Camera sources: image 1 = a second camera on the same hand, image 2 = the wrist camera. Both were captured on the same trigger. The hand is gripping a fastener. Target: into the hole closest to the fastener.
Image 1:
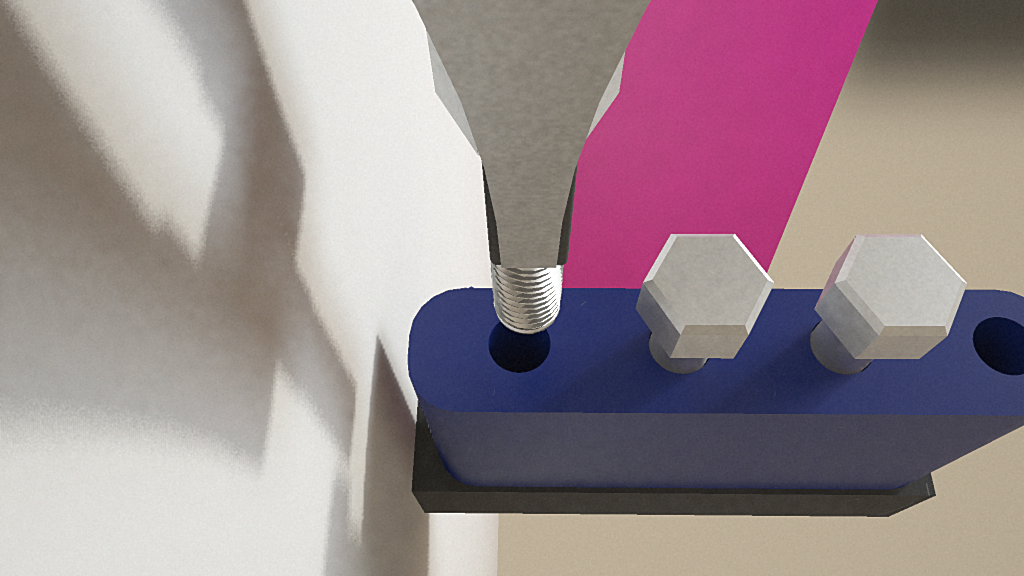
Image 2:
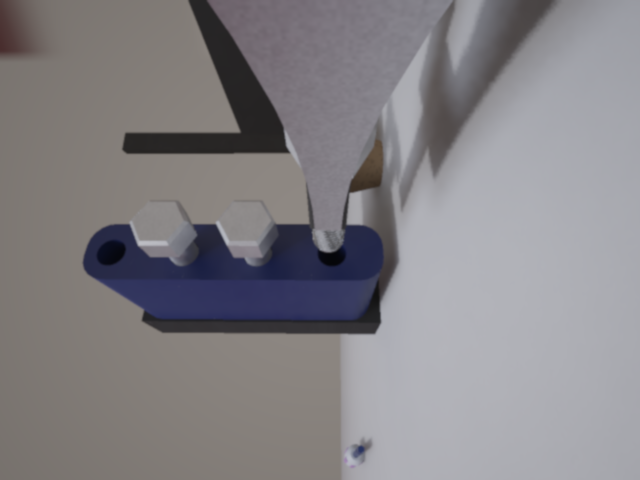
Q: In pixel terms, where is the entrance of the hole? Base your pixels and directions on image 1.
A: [519, 343]
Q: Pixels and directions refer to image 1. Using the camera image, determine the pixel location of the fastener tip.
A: [527, 305]
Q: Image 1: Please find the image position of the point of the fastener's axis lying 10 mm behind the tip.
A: [527, 277]
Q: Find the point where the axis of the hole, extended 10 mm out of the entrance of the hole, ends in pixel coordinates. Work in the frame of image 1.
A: [518, 322]
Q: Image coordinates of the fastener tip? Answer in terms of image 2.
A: [328, 238]
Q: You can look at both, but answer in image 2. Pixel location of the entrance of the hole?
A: [331, 253]
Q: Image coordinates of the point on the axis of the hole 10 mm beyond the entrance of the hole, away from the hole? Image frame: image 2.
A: [332, 242]
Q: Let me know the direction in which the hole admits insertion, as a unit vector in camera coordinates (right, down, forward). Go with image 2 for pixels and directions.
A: [0.02, 0.45, 0.89]
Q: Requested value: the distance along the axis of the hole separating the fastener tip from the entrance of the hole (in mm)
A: 15.6 mm
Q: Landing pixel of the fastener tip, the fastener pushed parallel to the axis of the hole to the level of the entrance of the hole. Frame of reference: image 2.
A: [328, 255]
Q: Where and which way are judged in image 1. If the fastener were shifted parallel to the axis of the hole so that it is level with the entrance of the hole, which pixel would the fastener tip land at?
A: [526, 339]
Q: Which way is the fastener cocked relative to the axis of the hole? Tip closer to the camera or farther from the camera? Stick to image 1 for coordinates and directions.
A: closer
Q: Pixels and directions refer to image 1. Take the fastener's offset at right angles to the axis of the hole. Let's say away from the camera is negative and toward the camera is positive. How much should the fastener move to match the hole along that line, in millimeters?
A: +0.9 mm
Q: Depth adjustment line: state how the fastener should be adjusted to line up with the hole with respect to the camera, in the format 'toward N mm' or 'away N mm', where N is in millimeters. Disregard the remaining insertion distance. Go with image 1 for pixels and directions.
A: toward 0.9 mm
